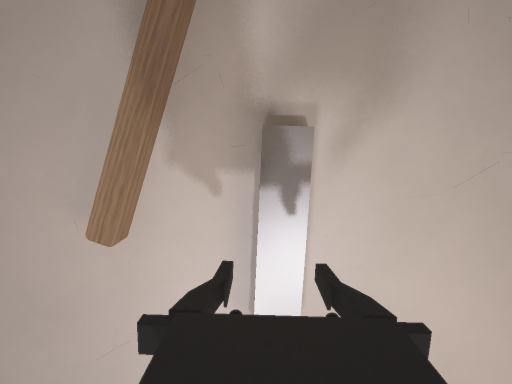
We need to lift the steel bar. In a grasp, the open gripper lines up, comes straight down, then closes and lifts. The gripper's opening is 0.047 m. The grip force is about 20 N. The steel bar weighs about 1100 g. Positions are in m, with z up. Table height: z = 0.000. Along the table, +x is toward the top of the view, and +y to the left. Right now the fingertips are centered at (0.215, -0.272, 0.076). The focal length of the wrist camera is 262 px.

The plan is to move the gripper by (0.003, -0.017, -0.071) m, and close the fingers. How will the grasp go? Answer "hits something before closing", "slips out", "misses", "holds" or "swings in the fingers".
hits something before closing

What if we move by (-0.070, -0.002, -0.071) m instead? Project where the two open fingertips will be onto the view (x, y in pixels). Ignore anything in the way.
(244, 308) and (297, 309)

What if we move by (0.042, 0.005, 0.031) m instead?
(212, 209) and (320, 212)

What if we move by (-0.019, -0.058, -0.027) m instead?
(322, 278) and (390, 280)

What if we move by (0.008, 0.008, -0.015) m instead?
(222, 246) and (297, 248)
